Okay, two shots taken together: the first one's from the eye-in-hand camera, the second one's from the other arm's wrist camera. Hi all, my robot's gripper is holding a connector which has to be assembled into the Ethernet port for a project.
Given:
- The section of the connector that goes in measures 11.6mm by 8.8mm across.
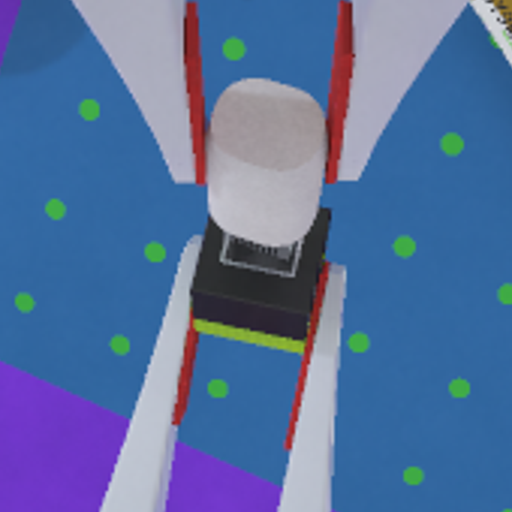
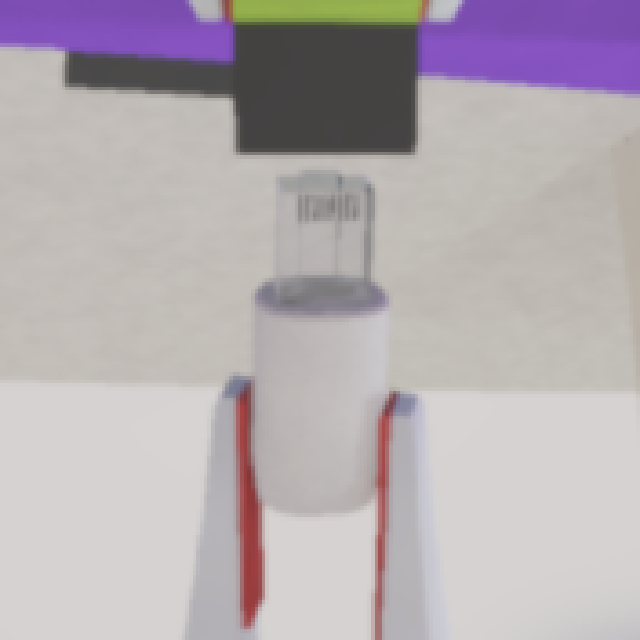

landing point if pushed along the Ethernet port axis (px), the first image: [261, 248]
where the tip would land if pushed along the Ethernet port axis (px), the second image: [325, 129]

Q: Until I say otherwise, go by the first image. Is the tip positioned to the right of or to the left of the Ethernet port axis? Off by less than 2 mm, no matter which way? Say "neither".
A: neither
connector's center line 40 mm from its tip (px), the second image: [316, 464]
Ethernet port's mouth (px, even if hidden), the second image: [324, 129]
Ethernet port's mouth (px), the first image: [261, 248]
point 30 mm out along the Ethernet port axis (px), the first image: [263, 176]
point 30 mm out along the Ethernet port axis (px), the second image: [322, 347]
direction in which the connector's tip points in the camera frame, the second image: [0.02, -0.94, -0.35]

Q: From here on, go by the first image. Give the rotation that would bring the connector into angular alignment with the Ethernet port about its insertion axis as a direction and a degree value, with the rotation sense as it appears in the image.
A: anticlockwise 6 deg

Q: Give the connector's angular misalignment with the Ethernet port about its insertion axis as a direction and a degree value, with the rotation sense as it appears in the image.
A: clockwise 6 deg

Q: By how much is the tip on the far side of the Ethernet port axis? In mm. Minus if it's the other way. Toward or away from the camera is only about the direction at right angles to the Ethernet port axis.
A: 0.0
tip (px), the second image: [324, 182]
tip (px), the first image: [261, 233]

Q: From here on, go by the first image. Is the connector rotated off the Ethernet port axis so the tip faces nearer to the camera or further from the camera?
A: further
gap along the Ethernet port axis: 7.0 mm
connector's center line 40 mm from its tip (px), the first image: [267, 136]
